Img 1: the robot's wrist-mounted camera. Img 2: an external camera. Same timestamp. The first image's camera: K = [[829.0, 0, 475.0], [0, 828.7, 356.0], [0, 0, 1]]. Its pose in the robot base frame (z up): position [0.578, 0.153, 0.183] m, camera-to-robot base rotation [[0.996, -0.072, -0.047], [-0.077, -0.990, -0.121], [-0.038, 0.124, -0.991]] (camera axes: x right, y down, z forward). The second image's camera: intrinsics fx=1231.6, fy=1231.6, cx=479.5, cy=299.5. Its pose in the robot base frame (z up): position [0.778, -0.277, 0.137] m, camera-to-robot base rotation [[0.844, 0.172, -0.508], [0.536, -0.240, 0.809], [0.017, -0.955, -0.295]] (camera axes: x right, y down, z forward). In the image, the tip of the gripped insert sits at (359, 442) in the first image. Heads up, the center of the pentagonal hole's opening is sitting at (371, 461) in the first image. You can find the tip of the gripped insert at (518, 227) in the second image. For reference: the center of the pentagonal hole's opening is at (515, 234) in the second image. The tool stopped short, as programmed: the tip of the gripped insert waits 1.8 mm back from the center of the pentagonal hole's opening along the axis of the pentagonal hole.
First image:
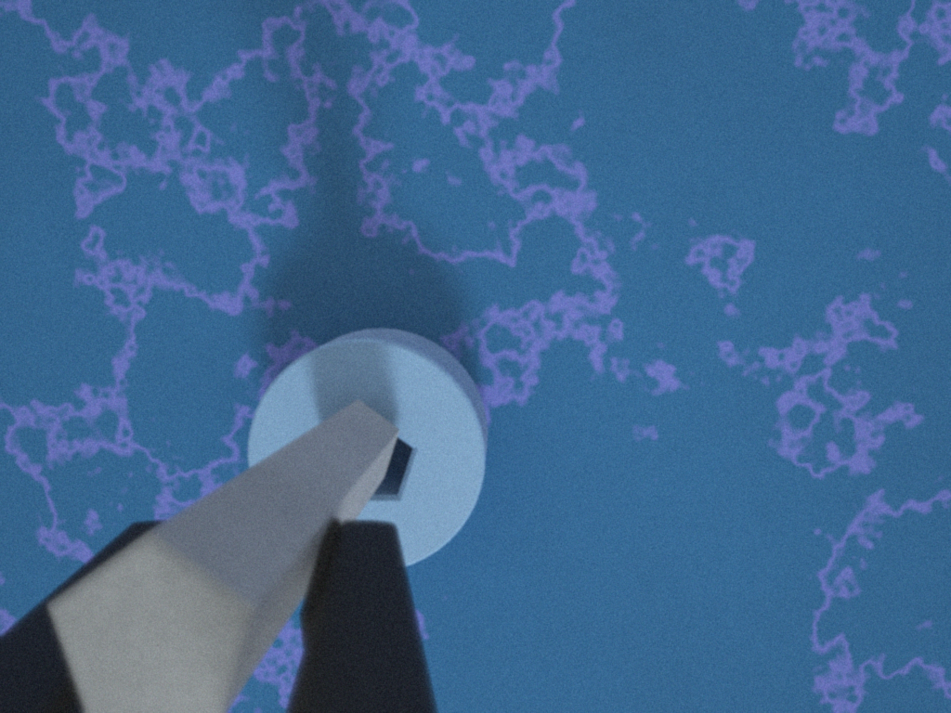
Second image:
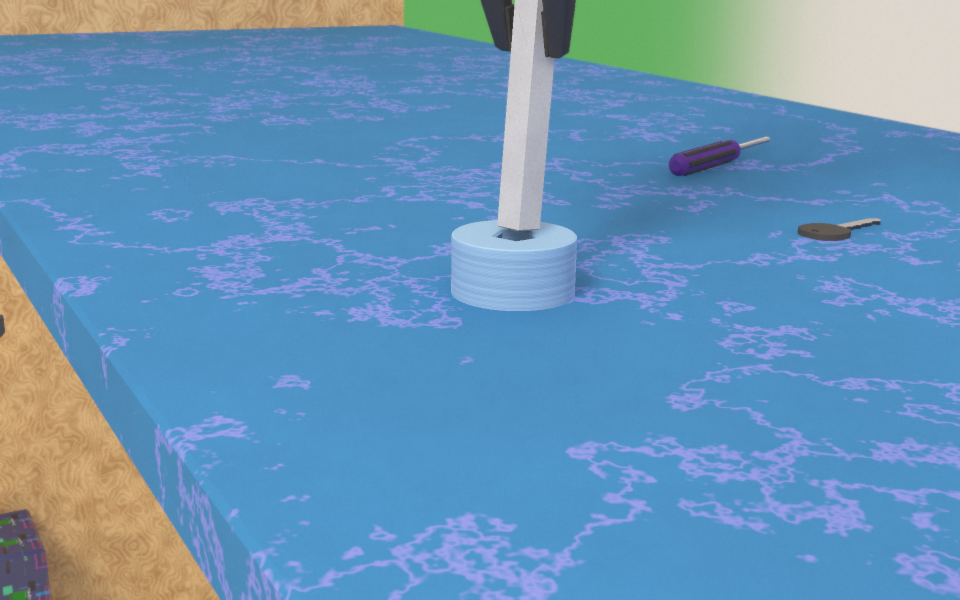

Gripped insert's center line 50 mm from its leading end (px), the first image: (299, 499)
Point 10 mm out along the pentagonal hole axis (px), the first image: (362, 475)
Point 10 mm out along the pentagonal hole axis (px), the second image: (516, 209)
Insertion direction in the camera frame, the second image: [-0.02, 0.96, 0.29]
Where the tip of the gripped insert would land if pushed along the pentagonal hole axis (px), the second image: (518, 231)
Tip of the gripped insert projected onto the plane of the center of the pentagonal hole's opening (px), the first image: (360, 440)
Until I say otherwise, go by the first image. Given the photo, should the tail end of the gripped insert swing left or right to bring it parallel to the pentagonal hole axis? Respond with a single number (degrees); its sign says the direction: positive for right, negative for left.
-1
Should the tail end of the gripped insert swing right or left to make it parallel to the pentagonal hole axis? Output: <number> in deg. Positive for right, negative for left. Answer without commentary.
-1
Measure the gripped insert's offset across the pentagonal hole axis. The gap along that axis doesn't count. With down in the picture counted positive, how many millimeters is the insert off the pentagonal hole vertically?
-4.4 mm
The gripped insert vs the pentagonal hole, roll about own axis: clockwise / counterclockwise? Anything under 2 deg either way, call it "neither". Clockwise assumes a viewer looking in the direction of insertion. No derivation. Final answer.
neither
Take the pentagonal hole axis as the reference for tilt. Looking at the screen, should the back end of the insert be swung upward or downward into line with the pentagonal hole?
downward
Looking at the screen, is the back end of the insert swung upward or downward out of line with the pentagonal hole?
upward
